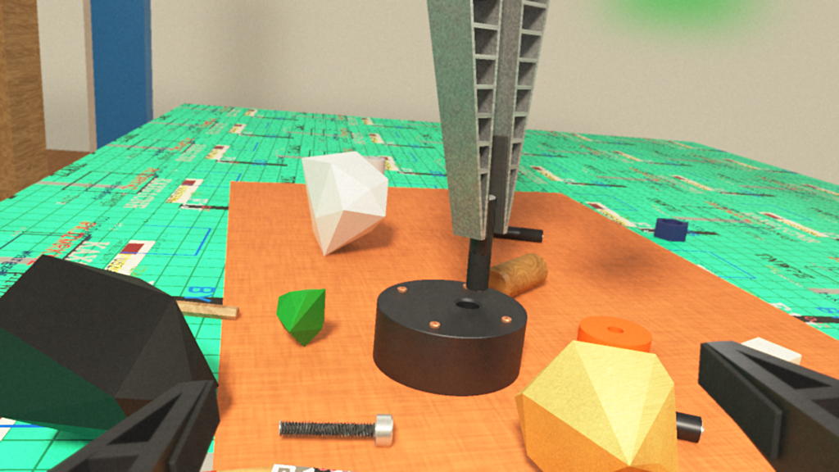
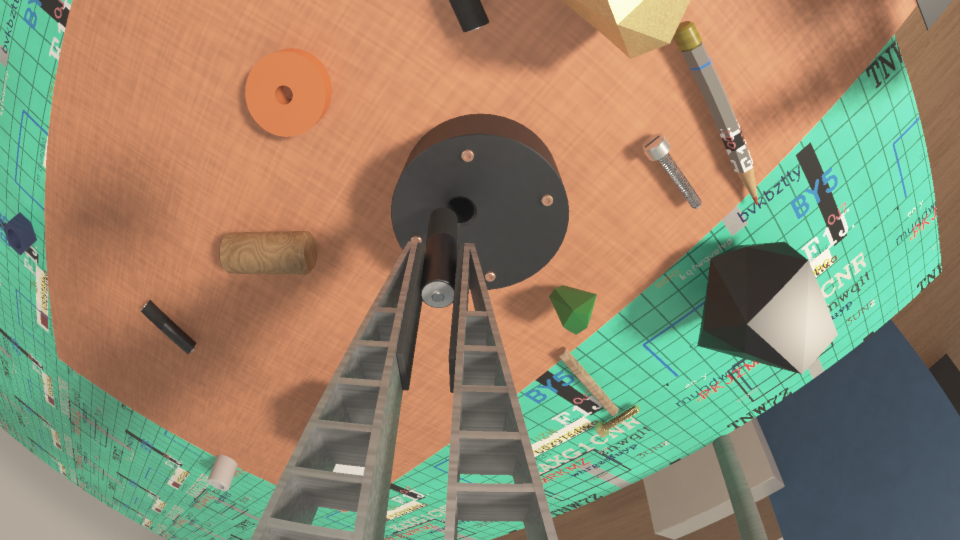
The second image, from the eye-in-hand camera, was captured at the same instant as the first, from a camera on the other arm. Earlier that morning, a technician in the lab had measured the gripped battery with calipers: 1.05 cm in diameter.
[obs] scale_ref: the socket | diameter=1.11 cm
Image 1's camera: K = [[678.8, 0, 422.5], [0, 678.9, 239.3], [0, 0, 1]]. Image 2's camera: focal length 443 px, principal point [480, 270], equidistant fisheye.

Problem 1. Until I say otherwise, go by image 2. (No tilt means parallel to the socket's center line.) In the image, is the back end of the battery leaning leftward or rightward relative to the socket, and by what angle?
Rightward, 3°
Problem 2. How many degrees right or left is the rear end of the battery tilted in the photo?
3° right.
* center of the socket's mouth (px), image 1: [467, 303]
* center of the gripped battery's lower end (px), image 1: [476, 287]
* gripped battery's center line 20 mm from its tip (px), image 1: [480, 247]
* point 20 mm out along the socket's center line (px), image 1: [472, 262]
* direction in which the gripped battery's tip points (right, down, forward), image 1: [-0.06, 0.95, 0.32]
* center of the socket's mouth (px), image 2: [459, 211]
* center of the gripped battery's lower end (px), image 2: [443, 219]
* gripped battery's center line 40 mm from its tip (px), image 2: [438, 286]
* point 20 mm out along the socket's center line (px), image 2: [456, 239]
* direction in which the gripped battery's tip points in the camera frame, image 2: [-0.03, -0.58, 0.81]
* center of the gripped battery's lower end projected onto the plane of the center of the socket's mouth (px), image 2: [444, 211]
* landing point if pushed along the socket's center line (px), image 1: [475, 300]
